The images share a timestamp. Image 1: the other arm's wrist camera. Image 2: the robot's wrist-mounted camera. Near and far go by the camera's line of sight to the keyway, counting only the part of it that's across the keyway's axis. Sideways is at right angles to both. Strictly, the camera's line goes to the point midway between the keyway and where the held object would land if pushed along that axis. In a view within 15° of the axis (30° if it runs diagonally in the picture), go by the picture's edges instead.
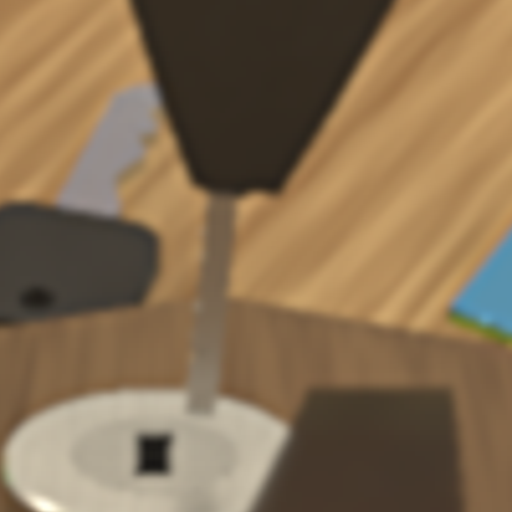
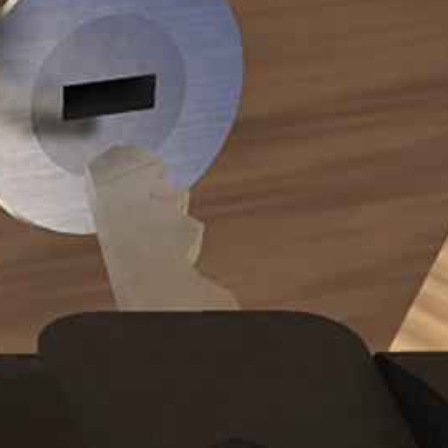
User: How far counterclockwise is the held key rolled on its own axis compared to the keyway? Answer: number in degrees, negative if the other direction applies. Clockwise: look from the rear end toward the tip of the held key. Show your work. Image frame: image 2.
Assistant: Across its tip, its midline runs from (113, 159) to (141, 159)
Matched to the keyway, that would run from (113, 159) to (141, 158)
So it's rolled about 2° clockwise
Answer: -2
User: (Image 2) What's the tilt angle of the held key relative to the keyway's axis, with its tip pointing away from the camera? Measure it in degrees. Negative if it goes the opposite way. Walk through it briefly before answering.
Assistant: Tip at (127, 159)
30 mm back along its center line: (197, 366)
If it were straight, that would be at (322, 321)
The difference has a component of 53.4 px toward the camera
At about 12.54 px/mm, that's 53.4 / 12.54 = 4.3 mm
Its rear end leans asin(4.3 / 30) = 8° that way, so its tip points away from the camera
Answer: 8
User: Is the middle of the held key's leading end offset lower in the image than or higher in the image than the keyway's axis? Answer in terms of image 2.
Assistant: Lower
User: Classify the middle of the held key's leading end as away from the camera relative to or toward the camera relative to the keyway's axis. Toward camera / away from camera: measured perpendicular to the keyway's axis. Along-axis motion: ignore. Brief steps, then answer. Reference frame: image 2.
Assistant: Image 2: tip at (127, 159), keyway at (109, 97)
Image 1: tip at (200, 407), keyway at (153, 454)
Let g be the gap along the axis, d the offset away from image 2's camera, and s the offset downward in image 2
s ≈ 2.8 mm
In image 2 it looks 4.1 mm out along the axis: 0.5 g + 0.87 d - 0.02 s = 4.1
In image 1 it looks 3.7 mm out along the axis: 0.89 g + 0.33 d - 0.31 s = 3.7
Solving: g = 4.3 mm, d = 2.3 mm
Answer: Away
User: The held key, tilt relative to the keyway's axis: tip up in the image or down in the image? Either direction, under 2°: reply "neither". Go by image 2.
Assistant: Up
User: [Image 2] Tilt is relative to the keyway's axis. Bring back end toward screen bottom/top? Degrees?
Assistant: Toward screen top, 13°
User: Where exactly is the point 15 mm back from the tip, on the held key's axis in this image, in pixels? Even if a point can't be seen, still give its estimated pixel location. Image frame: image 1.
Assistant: (216, 255)
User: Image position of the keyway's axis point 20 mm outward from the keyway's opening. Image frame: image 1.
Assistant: (153, 217)
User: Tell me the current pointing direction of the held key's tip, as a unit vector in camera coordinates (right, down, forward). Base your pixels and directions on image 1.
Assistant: [-0.12, 0.72, 0.69]
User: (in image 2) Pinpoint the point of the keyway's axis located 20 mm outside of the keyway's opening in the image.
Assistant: (224, 186)
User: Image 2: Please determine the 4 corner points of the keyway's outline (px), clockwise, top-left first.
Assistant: (62, 85), (156, 73), (154, 108), (62, 121)
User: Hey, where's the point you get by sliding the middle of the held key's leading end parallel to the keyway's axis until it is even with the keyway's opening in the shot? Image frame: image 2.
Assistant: (105, 141)
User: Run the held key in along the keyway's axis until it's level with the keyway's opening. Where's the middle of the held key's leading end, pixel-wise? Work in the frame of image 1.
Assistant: (200, 455)
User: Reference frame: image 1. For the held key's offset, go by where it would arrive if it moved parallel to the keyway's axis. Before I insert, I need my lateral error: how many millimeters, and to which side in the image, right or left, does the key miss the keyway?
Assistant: 3.6 mm, right
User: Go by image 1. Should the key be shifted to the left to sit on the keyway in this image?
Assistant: Yes
